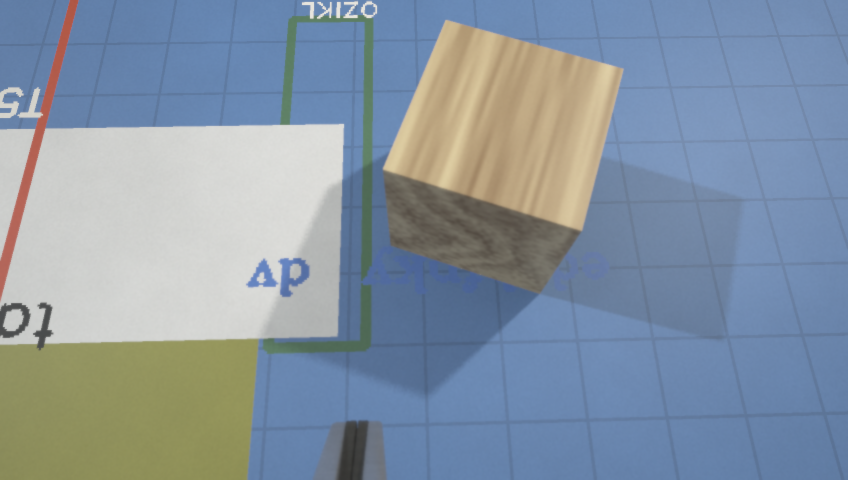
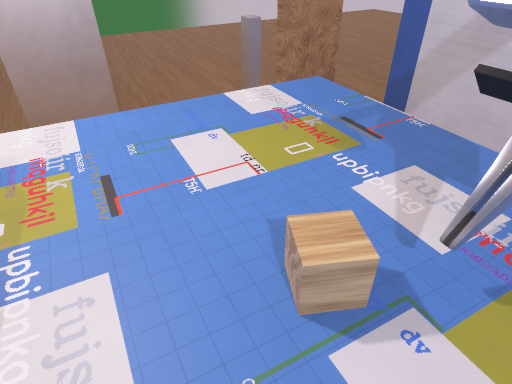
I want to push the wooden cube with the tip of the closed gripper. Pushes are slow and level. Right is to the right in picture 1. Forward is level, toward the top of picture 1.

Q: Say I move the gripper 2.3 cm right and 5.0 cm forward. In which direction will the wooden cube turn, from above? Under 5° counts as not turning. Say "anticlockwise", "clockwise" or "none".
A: none

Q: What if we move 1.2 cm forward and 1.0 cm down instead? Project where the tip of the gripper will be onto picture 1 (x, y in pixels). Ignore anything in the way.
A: (365, 374)

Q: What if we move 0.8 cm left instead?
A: (315, 431)

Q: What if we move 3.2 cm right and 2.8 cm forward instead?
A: (526, 285)

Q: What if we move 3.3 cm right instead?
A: (541, 431)
